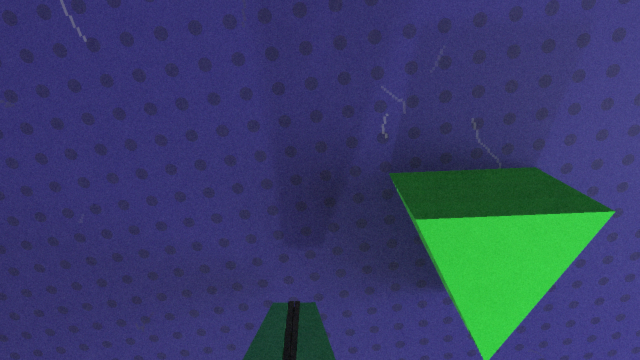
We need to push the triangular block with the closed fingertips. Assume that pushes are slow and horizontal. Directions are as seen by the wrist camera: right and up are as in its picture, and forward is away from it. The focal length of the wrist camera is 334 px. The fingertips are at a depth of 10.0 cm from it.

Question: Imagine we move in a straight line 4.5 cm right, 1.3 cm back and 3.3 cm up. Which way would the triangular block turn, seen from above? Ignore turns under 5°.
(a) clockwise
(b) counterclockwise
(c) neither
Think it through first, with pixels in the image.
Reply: The push goes from (294, 311) to (464, 205).
In the image, it goes mostly right.
The center of mass is at (476, 239).
The push's line passes above the center of mass.
Pushing right, above the center of mass, turns it clockwise.
Answer: a
